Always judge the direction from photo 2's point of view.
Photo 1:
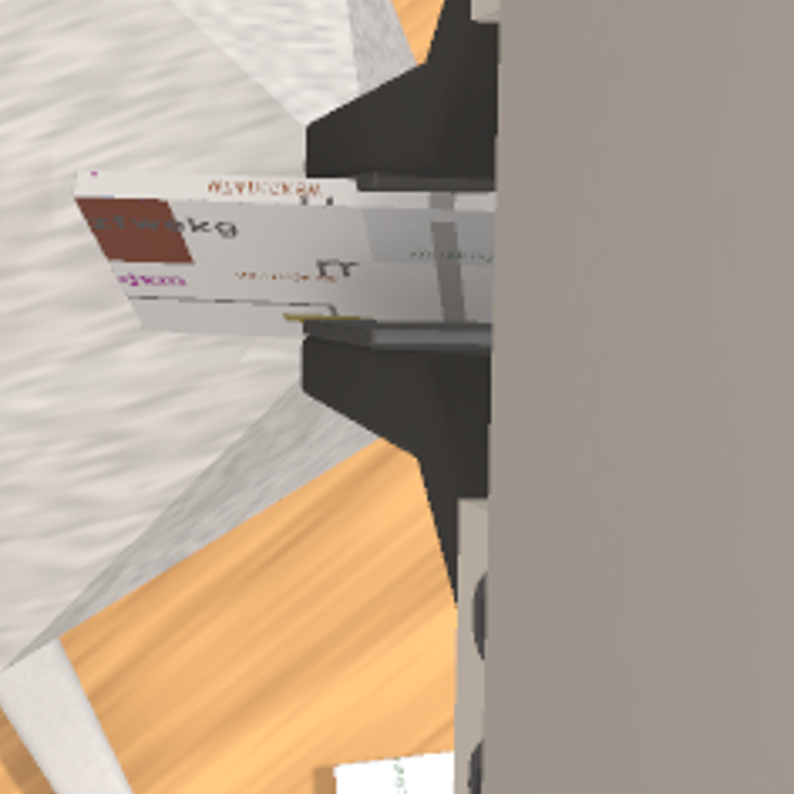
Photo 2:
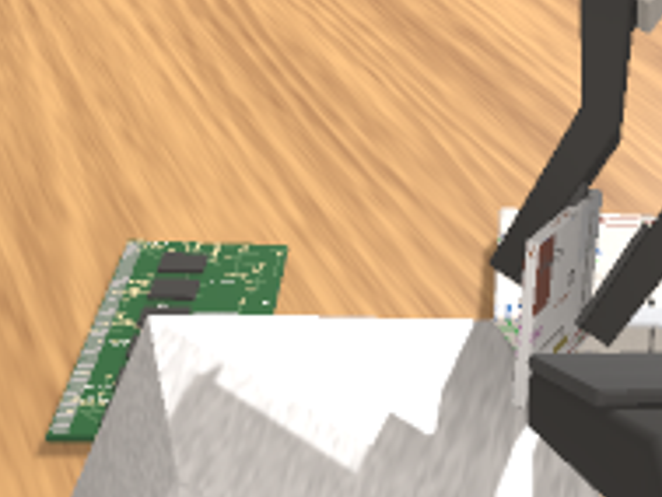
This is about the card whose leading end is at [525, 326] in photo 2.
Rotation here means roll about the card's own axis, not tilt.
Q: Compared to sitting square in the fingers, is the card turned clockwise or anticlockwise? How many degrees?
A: anticlockwise, 25.7°
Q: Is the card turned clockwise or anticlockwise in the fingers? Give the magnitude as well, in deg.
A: anticlockwise, 25.7°
